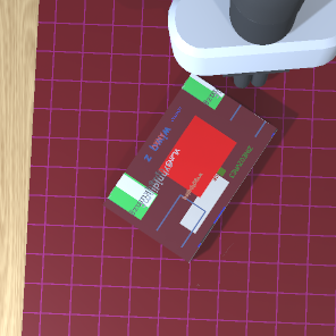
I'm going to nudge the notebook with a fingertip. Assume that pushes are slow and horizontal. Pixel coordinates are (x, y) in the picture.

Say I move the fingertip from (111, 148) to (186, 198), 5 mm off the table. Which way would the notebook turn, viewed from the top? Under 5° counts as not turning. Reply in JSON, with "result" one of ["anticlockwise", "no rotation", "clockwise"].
{"result": "anticlockwise"}
